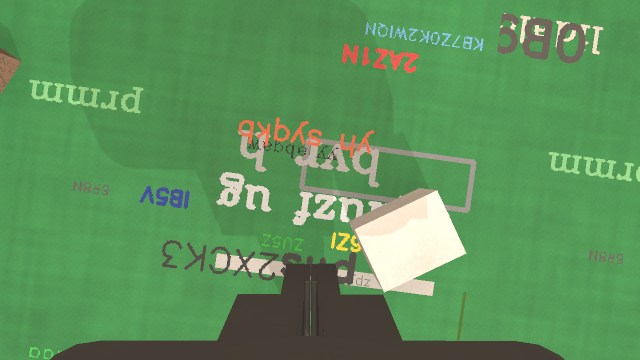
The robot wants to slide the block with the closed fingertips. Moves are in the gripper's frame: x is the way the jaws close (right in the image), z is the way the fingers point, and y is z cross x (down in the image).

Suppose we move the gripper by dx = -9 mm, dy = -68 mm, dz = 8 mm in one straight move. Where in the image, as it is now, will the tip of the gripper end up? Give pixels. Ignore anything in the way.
(285, 86)

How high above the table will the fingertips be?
11 mm

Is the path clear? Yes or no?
Yes

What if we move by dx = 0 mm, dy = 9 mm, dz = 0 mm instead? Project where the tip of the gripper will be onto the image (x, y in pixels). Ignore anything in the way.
(310, 323)
